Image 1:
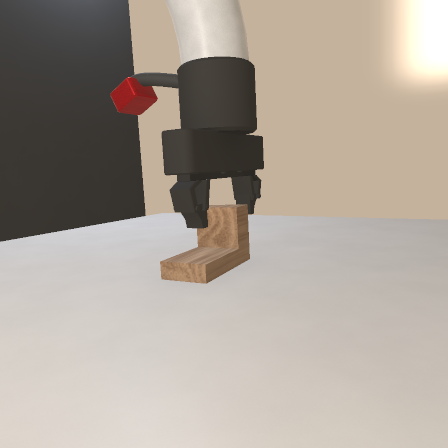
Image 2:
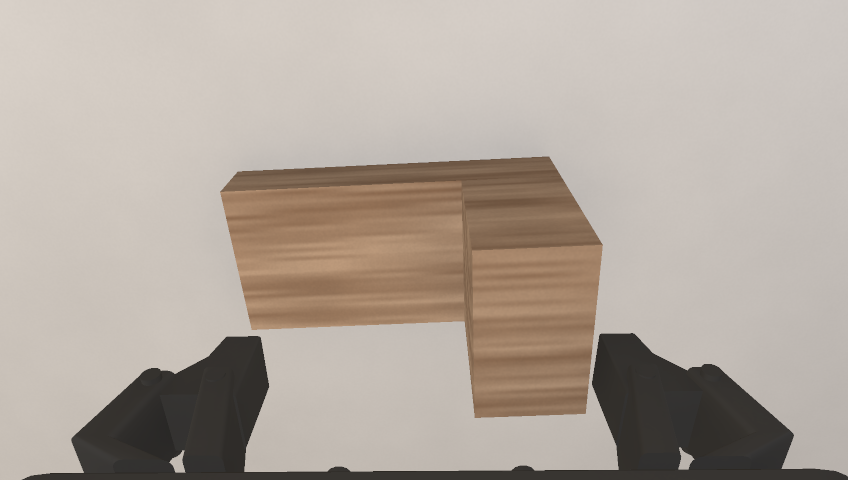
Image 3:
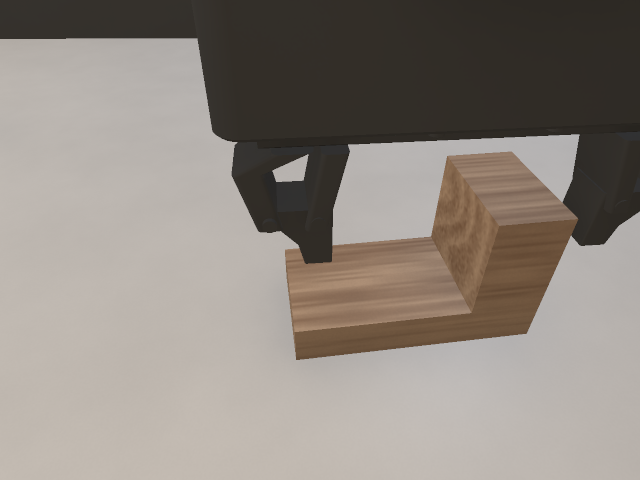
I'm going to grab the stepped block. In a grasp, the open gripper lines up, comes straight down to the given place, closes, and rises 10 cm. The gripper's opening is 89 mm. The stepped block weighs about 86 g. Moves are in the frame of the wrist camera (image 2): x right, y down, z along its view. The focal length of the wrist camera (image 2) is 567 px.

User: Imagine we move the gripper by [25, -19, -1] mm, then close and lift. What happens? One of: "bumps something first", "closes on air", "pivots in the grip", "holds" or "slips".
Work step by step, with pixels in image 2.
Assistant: Open fingertips: [358, 292] and [691, 289]
Their height above the table: 41 mm
Way in: clear.
The fingers overlap it by 20 mm from their tips.
Width at the pads: 29 mm
Once gripped, the pads press on it head-on.
Weight: about 86 g
Center of mass: [443, 262], 20 mm horizontally from the middle of where it's gripped
The pads can hold that.
Answer: holds

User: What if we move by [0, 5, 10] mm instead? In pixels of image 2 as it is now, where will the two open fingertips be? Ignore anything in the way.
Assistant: [275, 370] and [584, 368]

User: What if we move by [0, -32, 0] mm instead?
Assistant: [265, 245] and [595, 242]
